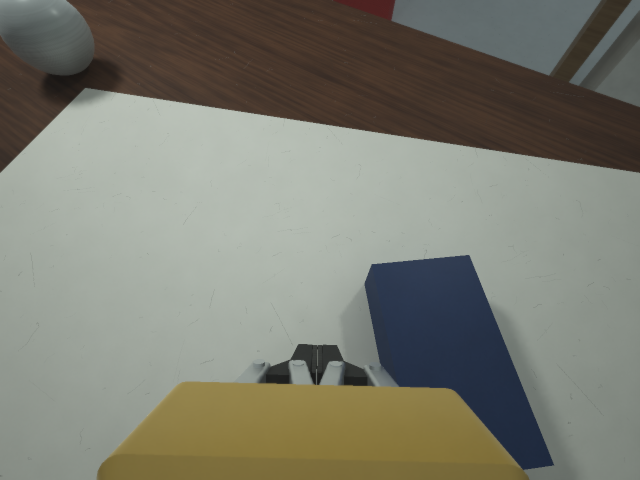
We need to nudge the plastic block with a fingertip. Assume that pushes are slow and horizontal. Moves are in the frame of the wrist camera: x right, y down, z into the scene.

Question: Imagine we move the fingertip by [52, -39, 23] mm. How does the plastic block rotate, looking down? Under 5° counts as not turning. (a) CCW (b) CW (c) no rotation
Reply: b

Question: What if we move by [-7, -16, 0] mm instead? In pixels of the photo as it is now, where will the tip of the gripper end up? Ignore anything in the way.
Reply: [302, 333]

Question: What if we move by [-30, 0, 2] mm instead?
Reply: [254, 366]
